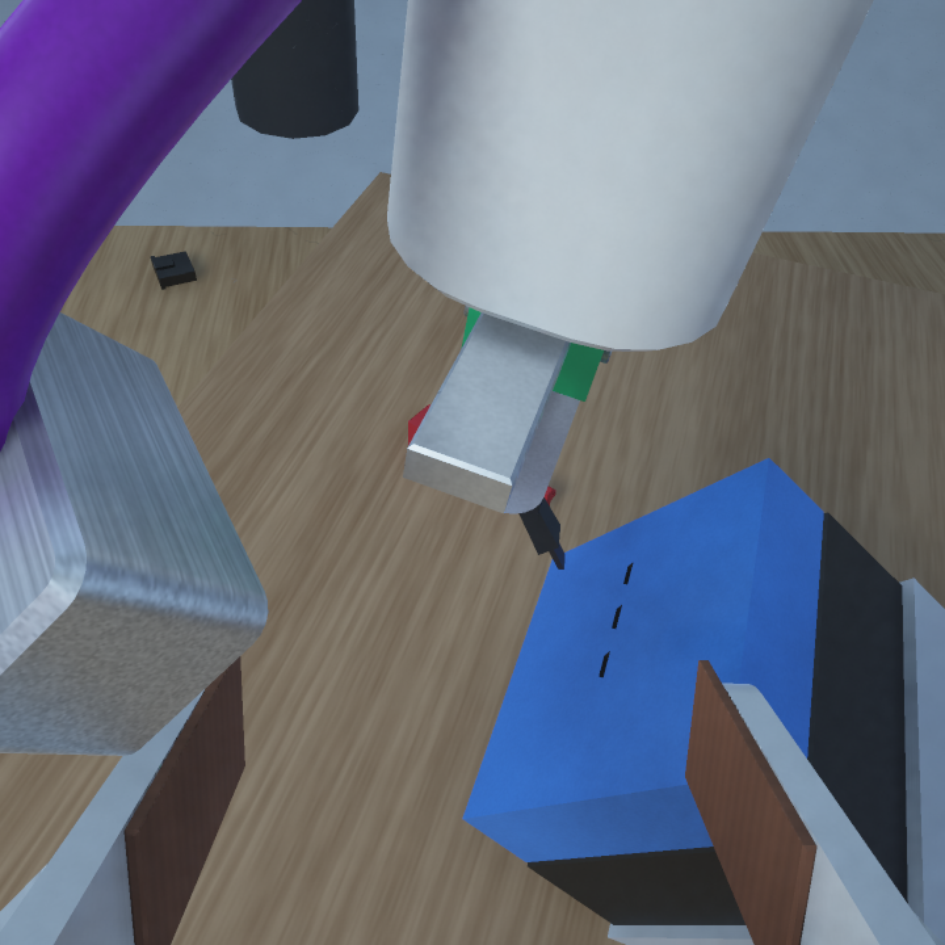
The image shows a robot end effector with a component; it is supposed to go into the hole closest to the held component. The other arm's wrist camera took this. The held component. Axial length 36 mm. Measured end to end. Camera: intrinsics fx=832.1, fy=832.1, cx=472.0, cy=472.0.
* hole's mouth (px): (616, 617)
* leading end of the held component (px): (562, 563)
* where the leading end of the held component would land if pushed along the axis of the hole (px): (618, 610)
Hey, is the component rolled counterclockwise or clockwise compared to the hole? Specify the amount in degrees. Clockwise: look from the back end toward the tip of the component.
counterclockwise, 23°
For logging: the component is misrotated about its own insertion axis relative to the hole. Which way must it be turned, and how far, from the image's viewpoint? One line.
clockwise 23 degrees
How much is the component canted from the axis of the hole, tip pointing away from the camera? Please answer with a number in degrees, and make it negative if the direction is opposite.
2
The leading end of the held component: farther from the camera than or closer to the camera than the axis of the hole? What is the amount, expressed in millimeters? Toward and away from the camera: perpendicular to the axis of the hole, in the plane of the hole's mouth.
farther, 1 mm
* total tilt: 20°
